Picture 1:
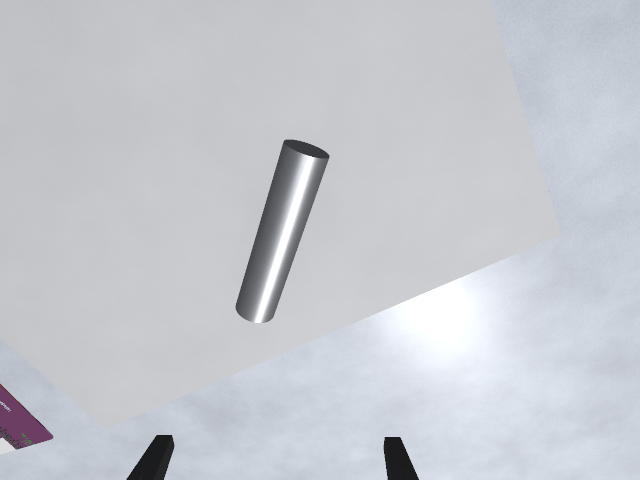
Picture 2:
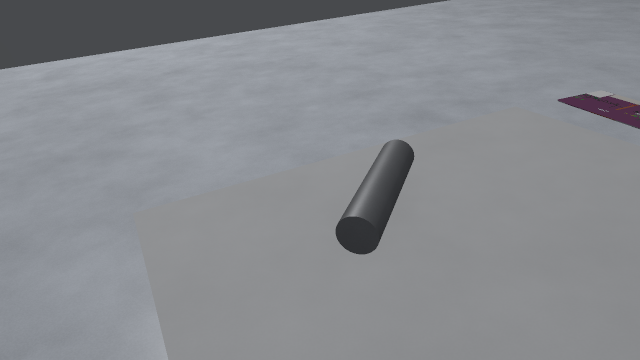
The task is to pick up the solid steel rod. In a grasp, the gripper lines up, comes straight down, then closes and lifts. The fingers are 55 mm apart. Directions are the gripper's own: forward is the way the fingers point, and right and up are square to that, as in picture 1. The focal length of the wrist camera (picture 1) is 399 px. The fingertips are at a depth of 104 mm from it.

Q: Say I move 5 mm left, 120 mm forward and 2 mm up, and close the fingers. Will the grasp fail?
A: No

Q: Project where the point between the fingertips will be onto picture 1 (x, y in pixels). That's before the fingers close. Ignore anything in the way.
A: (290, 235)
